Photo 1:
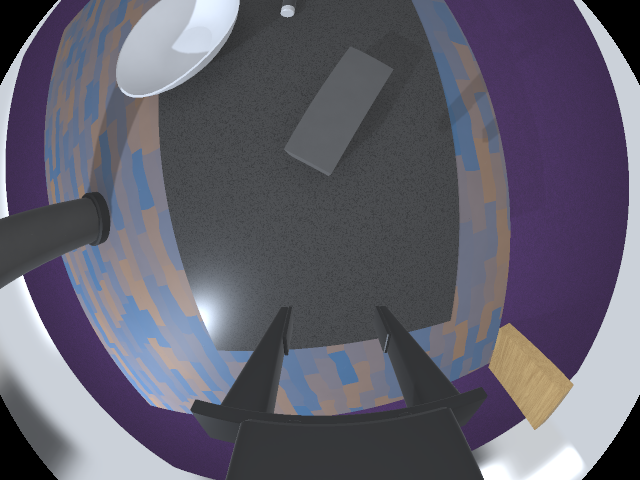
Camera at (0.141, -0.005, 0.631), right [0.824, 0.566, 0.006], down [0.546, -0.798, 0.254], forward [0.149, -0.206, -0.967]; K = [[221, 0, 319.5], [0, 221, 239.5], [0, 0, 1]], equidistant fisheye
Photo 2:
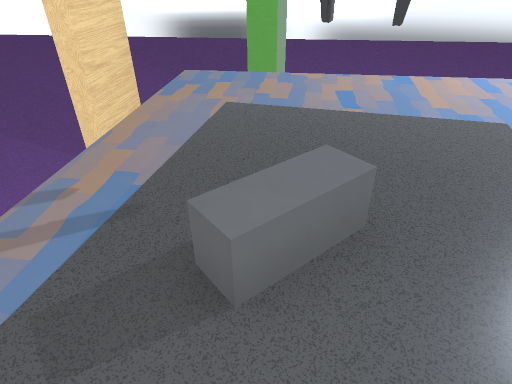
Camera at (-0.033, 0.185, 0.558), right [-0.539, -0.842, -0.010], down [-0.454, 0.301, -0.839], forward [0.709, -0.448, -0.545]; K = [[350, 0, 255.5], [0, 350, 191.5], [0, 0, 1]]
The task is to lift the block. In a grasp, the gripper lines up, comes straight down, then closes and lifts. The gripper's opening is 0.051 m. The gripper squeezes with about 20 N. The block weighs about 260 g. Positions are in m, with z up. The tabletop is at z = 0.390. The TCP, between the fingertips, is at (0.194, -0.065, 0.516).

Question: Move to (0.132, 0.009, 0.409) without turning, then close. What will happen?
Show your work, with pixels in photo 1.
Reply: Open fingertips: (293, 166) and (344, 166)
Their height above the table: 0.019 m
Way in: clear.
The fingers overlap it by 0.032 m from their tips.
They meet a corner or a slope.
That's too steep for friction to hold.
Answer: It slips out as the fingers close.

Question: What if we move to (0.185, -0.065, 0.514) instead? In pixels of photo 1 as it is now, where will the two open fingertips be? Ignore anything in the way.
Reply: (281, 307) and (363, 307)

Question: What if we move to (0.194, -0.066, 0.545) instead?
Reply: (286, 347) and (384, 345)
